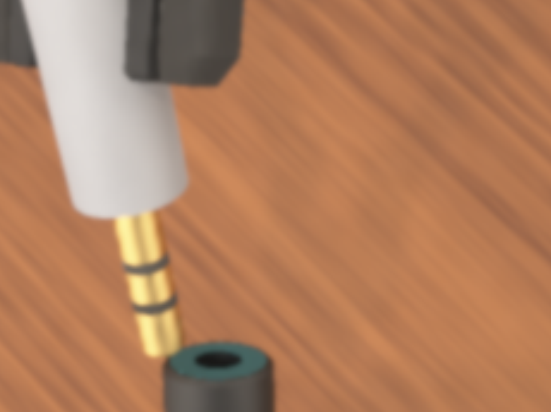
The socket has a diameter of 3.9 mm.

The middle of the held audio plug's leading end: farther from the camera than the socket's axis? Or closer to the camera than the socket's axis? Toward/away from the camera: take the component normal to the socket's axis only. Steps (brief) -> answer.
Tip at (165, 348), socket at (218, 360)
Gap along the axis ≈ 1.5 mm
Pushed straight in, it lands at (166, 365)
Its miss has a component of 3.9 px closer to the camera
Scale that way ≈ 4.8 px/mm
Offset = 3.9 / 4.8 = 0.8 mm
So: closer
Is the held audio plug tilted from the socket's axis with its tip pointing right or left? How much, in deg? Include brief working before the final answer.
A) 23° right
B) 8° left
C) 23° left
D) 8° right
Tip at (165, 348)
20 mm back along its center line: (113, 113)
If it were straight, that would be at (155, 93)
The difference has a component of 40.8 px left
At about 14.01 px/mm, that's 40.8 / 14.01 = 2.9 mm
Its back end leans asin(2.9 / 20) = 8° that way, so its tip points right
So: D
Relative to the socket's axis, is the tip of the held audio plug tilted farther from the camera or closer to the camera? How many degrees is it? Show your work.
If it were straight, the held audio plug would be seen about 68° from end-on
It's seen about 58° from end-on
Its back end leans 68 - 58 = 10° closer to the camera, so its tip points farther from the camera
So: farther, 10°
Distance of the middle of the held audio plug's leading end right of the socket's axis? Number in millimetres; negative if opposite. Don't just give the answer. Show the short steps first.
Tip at (165, 348), socket at (218, 360)
Gap along the axis ≈ 1.5 mm
Pushed straight in, it lands at (166, 365)
Its miss has a component of 52.1 px left
Scale that way ≈ 12.61 px/mm
Offset = 52.1 / 12.61 = 4.1 mm
So: -4.1
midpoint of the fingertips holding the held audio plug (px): (98, 73)
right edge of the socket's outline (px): (242, 359)
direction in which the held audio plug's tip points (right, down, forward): [0.16, 0.82, 0.56]
